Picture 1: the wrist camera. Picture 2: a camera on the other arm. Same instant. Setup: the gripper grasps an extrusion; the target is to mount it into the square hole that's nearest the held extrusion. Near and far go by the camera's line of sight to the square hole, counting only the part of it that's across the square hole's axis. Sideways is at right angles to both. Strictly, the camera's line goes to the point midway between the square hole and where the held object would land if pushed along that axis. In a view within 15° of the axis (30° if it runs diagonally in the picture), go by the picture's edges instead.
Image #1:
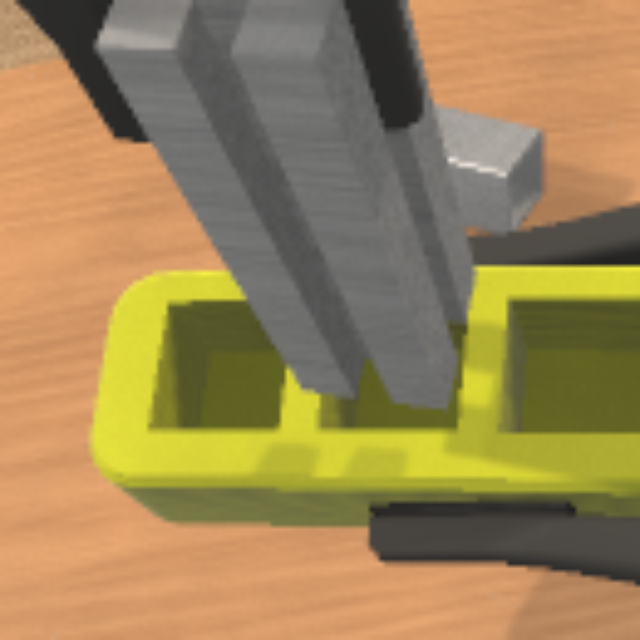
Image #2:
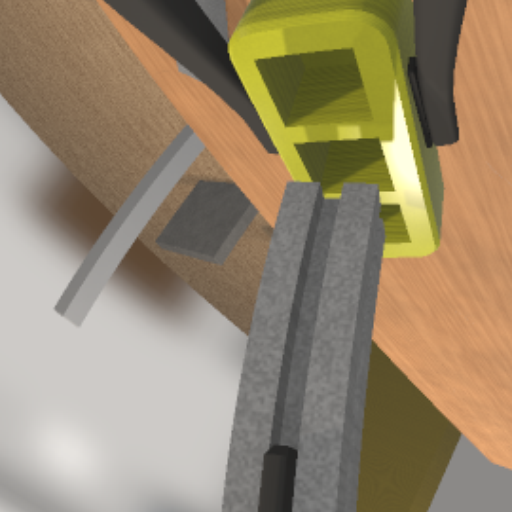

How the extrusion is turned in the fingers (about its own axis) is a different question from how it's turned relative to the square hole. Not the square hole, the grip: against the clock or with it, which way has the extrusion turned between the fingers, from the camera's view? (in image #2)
with

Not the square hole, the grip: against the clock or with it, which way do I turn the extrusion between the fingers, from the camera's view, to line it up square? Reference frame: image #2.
against

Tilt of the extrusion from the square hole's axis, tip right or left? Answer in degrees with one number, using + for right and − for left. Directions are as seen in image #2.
1

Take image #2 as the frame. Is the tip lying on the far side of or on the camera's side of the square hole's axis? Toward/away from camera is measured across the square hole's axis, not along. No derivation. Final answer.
Camera's side

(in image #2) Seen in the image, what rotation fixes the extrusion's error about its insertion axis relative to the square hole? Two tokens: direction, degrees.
anticlockwise 7

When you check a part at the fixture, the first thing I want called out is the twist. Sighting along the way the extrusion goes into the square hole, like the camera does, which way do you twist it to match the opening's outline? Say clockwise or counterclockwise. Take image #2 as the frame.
counterclockwise

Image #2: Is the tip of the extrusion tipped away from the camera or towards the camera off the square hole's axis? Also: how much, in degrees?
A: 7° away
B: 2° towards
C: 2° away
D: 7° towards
C

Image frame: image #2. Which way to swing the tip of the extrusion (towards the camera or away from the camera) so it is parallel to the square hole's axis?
Towards
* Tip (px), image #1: [390, 331]
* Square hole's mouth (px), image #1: [393, 363]
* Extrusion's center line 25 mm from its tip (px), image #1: [354, 246]
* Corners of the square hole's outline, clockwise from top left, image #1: [332, 298], [469, 296], [458, 431], [316, 430]
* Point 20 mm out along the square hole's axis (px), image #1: [360, 305]
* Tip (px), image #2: [338, 210]
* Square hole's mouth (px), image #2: [346, 167]
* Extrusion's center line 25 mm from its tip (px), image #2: [319, 310]
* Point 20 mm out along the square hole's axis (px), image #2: [332, 238]
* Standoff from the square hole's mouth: 14 mm
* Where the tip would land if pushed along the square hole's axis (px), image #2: [348, 160]
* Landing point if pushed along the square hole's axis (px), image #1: [412, 371]

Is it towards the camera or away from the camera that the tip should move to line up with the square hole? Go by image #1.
Away
